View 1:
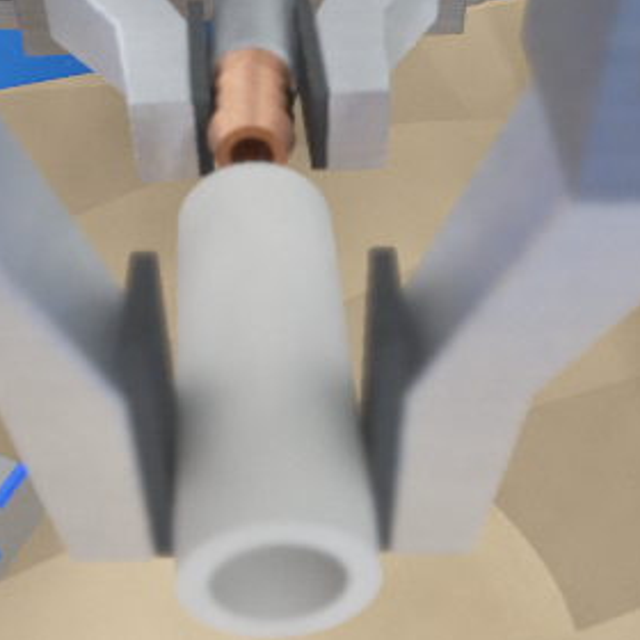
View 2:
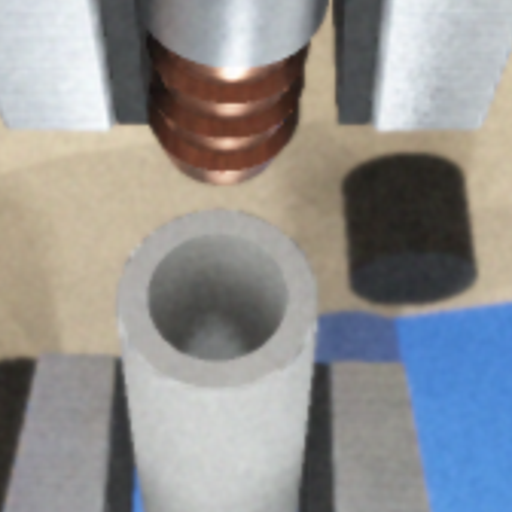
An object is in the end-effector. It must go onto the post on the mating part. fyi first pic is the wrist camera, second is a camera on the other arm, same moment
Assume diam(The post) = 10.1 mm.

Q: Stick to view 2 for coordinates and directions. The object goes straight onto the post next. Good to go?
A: Not yet. Tilt the object's tail end 3° to the left, pivoting on its leading end. Move the object 0.7 mm to the left and 3.0 mm away from the viewer. Then push it straight on.
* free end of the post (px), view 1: (251, 156)
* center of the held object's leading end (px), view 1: (254, 226)
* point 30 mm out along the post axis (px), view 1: (249, 342)
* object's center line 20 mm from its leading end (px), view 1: (264, 369)
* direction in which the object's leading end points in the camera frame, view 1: [-0.07, -0.75, 0.65]
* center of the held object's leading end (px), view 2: (217, 295)
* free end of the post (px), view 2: (220, 135)
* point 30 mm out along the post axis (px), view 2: (205, 338)
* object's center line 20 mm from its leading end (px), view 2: (219, 406)
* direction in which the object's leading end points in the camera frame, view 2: [0.02, -0.64, -0.76]
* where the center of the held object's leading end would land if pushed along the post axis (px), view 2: (228, 174)
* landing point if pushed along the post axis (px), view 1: (255, 132)
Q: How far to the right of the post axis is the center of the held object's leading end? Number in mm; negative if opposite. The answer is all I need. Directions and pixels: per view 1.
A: 0.4
